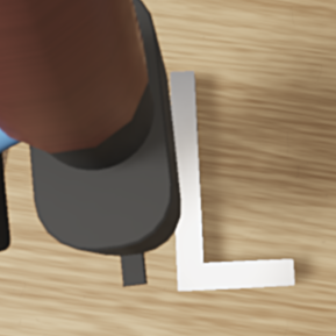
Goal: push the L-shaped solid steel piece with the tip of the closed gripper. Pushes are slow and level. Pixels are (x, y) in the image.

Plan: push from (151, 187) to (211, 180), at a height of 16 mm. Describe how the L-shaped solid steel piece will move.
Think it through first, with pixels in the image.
In the image, it goes mostly right.
The center of mass is at (204, 207).
The push's line passes above the center of mass.
Pushing right, above the center of mass, turns it clockwise.
Answer: It slides, and turns clockwise by about 15° (seen from above).
